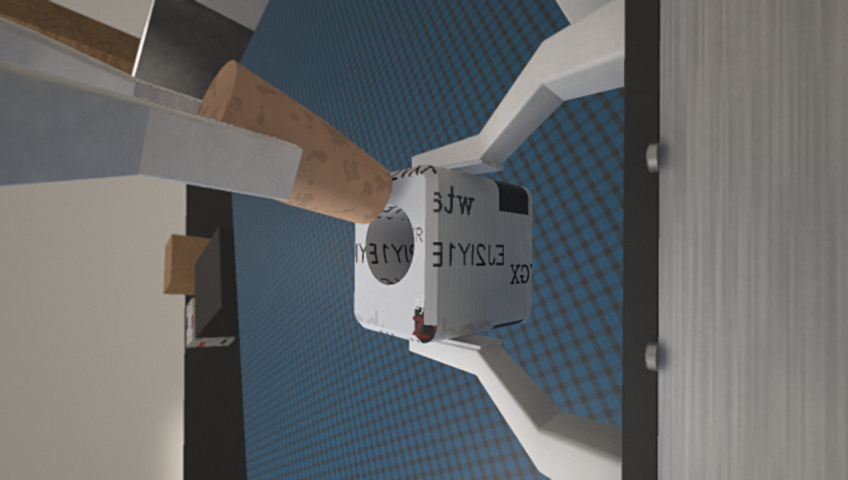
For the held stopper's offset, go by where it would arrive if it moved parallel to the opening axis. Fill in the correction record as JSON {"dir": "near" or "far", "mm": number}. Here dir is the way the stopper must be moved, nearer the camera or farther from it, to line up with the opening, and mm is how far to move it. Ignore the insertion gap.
{"dir": "near", "mm": 4.8}

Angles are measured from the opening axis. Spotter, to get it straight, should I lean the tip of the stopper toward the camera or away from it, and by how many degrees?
Toward the camera, 1.9°

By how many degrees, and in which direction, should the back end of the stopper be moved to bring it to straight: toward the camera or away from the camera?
1.9°, away from the camera

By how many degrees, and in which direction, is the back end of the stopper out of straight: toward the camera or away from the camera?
1.9°, toward the camera

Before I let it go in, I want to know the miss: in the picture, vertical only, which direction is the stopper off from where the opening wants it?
Up

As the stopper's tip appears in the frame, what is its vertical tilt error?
Tip tilted down
